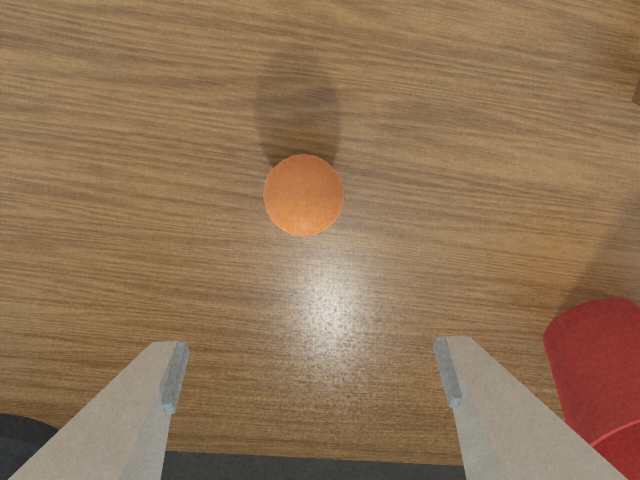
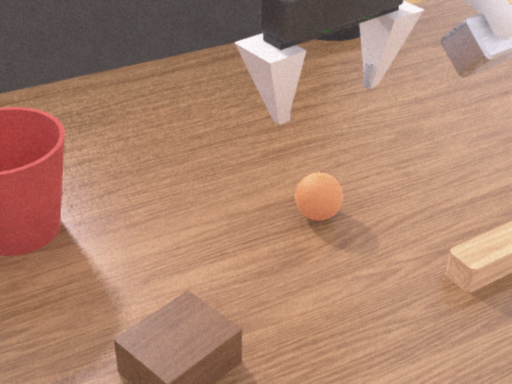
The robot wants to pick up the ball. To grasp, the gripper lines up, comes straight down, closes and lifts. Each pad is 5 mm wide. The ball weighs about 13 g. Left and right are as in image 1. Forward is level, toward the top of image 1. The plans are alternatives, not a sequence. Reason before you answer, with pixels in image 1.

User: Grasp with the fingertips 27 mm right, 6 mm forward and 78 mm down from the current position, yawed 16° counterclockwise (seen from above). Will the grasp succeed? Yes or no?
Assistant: Open fingertips: [294, 195] and [460, 154]
Their height above the table: 19 mm
Way in: a finger hits the ball at [294, 220].
Answer: No

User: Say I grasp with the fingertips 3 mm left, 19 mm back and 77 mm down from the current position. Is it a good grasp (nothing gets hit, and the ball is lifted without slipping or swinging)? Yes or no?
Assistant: Open fingertips: [224, 229] and [380, 227]
Their height above the table: 21 mm
Way in: clear.
The fingers overlap it by 8 mm from their tips.
They meet a corner or a slope.
That's too steep for friction to hold.
Answer: No

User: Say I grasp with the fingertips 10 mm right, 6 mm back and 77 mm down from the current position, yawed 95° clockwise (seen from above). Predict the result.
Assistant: Open fingertips: [326, 261] and [345, 126]
Their height above the table: 20 mm
Way in: clear.
The fingers overlap it by 11 mm from their tips.
They meet a corner or a slope.
That's too steep for friction to hold.
Answer: It slips out as the fingers close.
